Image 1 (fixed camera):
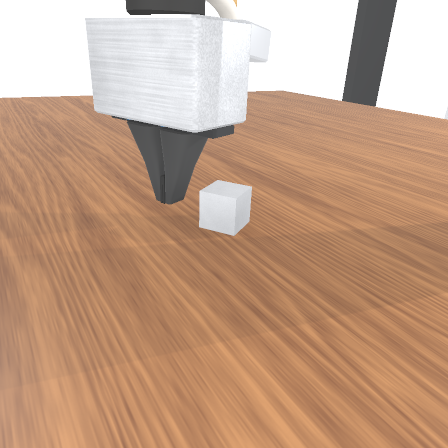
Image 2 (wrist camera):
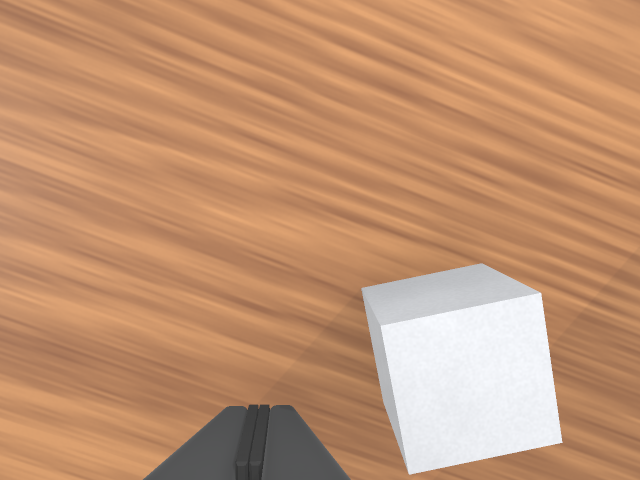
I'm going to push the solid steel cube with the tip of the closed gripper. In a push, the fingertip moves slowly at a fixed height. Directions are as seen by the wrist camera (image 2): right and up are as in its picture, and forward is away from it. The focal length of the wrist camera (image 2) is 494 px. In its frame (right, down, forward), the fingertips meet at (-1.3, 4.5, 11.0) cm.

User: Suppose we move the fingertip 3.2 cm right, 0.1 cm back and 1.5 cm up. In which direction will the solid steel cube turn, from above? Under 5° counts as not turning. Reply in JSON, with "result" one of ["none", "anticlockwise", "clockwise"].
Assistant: {"result": "none"}

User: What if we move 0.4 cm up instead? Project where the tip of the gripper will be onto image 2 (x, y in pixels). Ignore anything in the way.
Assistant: (260, 421)

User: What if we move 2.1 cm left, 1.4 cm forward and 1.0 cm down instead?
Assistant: (182, 457)
